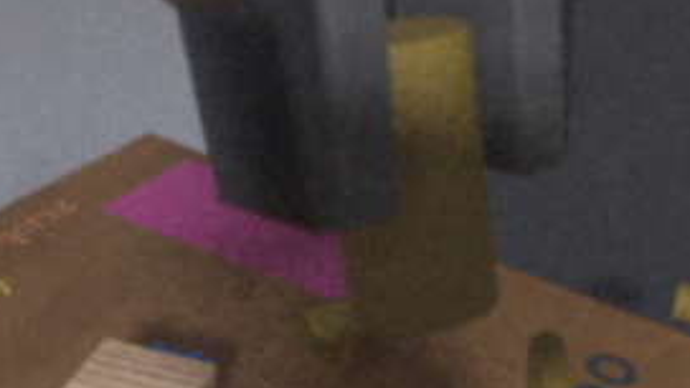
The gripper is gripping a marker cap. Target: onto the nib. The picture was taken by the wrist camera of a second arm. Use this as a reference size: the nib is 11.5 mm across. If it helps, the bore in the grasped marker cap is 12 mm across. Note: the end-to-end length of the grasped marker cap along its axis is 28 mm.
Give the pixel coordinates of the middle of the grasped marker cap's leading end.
(426, 306)

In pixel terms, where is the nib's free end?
(546, 340)

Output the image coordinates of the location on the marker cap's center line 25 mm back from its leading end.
(392, 66)

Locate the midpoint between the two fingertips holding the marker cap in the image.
(402, 179)

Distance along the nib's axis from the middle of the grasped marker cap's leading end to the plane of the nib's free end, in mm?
1.3 mm

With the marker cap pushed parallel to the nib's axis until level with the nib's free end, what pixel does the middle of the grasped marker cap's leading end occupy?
(427, 317)

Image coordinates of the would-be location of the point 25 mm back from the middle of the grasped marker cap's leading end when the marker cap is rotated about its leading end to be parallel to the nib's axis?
(399, 77)

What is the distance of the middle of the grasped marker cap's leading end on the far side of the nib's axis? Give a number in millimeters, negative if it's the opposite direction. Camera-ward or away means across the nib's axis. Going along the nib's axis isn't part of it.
6.7

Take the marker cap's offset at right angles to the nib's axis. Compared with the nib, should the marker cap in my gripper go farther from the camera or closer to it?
It should go closer to the camera.

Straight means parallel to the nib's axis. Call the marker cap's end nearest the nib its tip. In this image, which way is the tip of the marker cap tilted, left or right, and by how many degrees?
Right, 2 degrees

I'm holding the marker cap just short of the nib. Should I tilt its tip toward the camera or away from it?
Away from the camera.

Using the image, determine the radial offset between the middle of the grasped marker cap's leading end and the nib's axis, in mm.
13.4 mm
